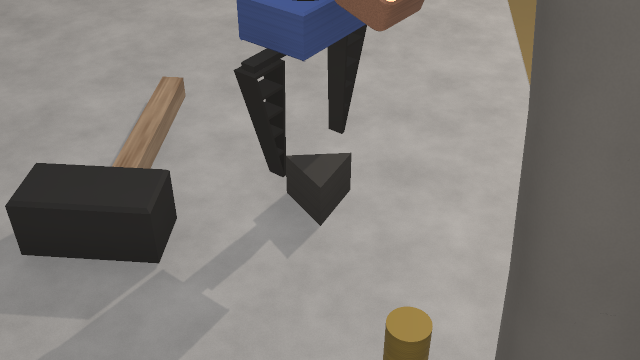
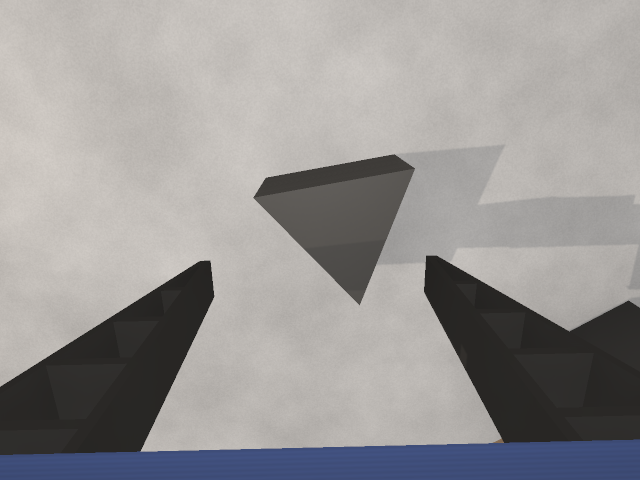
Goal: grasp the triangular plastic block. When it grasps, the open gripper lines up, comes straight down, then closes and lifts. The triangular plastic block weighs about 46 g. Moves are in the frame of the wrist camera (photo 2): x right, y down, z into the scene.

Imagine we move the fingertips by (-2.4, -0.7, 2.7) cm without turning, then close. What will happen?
A finger hits the triangular plastic block on the way in.
